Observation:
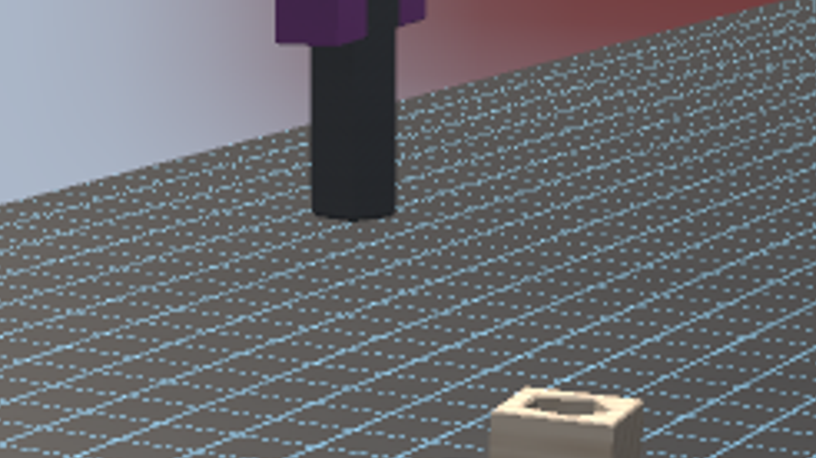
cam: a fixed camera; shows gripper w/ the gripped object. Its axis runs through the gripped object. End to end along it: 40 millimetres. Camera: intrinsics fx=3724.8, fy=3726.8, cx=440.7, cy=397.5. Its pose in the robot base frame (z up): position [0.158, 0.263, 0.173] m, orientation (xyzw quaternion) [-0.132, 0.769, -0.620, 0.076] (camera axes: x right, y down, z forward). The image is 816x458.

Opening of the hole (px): (568, 404)
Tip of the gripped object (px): (354, 214)
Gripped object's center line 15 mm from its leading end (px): (354, 123)
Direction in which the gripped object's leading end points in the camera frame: [0.00, 0.97, 0.24]
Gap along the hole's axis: 27.2 mm
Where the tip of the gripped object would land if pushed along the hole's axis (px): (347, 378)
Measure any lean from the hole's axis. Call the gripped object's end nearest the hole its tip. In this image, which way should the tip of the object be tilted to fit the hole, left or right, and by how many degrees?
Left, 2 degrees
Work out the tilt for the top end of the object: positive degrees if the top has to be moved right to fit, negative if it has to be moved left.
+2°
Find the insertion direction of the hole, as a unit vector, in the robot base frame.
[0.00, 0.00, -1.00]
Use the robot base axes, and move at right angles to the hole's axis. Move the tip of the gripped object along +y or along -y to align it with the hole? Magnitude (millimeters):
1.1 mm +y
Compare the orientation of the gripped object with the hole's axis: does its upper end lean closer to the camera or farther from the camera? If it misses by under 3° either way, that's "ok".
ok
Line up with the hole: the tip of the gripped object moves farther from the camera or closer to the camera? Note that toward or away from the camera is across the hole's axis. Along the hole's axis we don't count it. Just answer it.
Closer
